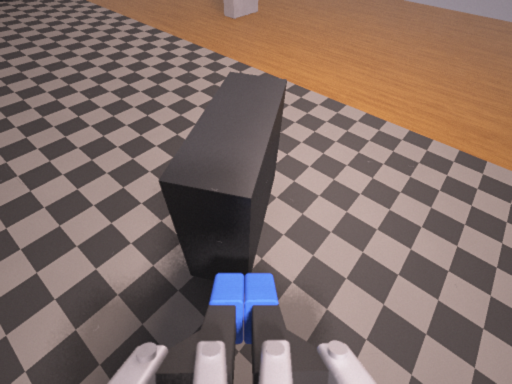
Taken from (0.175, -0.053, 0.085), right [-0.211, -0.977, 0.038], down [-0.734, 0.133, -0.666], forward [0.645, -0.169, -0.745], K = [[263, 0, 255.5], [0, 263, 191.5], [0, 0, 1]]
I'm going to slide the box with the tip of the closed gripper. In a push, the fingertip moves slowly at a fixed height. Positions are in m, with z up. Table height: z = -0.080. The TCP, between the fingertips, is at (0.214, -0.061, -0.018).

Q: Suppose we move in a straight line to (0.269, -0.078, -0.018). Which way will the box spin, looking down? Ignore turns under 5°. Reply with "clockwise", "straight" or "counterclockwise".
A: counterclockwise
